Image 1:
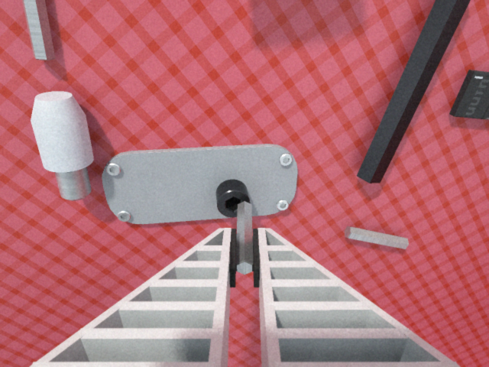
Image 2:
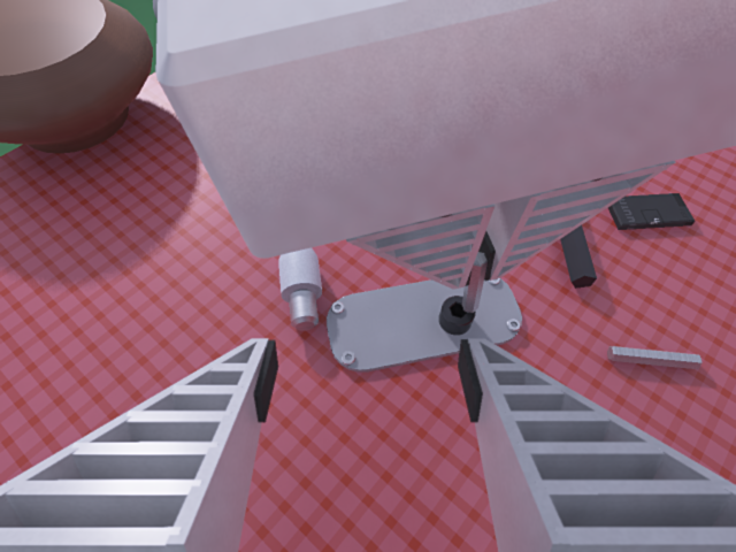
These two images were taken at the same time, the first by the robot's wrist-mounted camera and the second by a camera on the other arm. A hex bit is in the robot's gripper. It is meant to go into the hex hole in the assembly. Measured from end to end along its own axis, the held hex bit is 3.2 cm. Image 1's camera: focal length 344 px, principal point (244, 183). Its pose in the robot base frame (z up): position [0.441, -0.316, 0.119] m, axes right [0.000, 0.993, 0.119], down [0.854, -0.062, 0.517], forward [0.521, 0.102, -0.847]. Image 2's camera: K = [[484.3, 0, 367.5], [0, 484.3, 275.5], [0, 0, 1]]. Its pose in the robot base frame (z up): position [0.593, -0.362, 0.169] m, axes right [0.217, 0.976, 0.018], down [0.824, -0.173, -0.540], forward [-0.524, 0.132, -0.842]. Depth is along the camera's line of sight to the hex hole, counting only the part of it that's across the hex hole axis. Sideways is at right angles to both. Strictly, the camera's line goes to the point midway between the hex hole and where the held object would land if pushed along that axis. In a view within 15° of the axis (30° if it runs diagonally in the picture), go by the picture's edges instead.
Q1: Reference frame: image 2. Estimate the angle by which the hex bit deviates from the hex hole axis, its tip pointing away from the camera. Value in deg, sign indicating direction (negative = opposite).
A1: +4
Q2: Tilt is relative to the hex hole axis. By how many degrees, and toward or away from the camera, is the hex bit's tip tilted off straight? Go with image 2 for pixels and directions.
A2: 4 degrees, away from the camera.
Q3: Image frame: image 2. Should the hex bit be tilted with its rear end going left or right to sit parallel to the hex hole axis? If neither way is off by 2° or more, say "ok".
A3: Right
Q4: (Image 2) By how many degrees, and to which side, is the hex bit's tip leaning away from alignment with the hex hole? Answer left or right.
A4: 6 degrees, right
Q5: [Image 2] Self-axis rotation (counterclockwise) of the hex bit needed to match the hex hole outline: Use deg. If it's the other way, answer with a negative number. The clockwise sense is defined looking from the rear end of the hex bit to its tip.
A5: 0
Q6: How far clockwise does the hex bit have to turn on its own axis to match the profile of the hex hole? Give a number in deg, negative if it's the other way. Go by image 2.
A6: 0
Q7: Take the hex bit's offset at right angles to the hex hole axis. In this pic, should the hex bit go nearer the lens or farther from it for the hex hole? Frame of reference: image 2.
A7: Nearer
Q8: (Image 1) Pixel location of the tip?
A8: (244, 207)
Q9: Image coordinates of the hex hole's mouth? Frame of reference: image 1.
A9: (233, 204)
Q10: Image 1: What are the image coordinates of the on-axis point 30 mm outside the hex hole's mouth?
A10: (242, 259)
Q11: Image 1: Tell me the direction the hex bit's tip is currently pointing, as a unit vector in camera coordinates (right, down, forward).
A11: [0.00, -0.51, 0.86]
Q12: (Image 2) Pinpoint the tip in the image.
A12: (470, 306)
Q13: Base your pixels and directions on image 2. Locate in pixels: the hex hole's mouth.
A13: (458, 309)
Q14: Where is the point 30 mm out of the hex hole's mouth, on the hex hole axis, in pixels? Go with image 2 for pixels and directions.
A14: (475, 264)
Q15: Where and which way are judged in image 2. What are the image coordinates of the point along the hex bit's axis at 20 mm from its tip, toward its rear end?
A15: (474, 278)
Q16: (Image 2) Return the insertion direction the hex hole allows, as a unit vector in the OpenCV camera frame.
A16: [-0.02, 0.54, 0.84]
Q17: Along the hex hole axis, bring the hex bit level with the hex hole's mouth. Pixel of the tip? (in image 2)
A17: (469, 308)
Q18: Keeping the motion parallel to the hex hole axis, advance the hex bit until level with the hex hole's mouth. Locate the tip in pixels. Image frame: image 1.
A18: (244, 204)
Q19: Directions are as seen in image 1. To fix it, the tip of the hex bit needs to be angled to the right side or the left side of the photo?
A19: It needs to be angled to the left side.
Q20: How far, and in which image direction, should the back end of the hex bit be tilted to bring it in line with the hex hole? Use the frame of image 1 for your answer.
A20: 7° to the right
